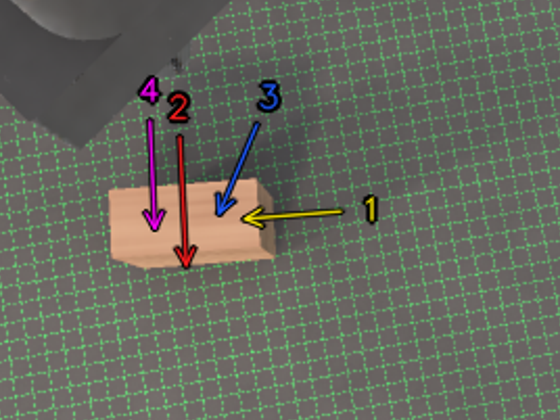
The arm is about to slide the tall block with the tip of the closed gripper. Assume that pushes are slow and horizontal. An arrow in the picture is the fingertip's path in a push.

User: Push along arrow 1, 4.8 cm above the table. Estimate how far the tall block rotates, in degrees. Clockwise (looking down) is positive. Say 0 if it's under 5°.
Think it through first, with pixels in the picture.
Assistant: The push goes from [341, 211] to [244, 218].
In the picture, it goes mostly left.
The center of mass is at [197, 226]. Projected to the push's height, it's at [190, 222].
The push's line passes through the center of mass.
Pushing left, through the center of mass, slides it with almost no turn.
Answer: 0
